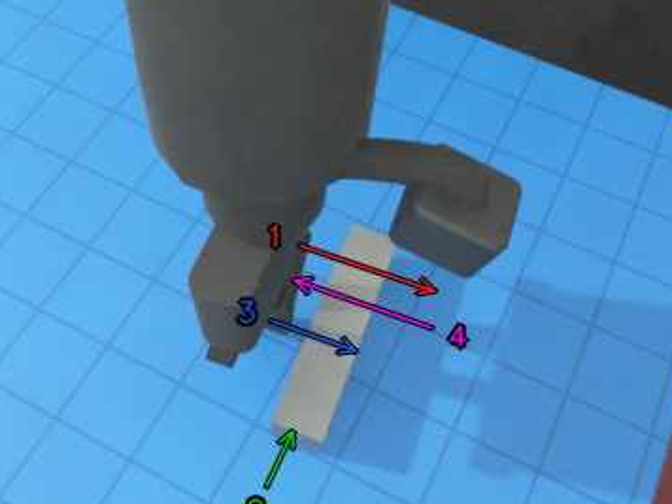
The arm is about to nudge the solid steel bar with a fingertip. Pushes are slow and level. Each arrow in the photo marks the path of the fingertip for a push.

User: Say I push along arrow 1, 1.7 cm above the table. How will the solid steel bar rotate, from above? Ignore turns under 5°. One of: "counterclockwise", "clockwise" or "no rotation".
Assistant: clockwise
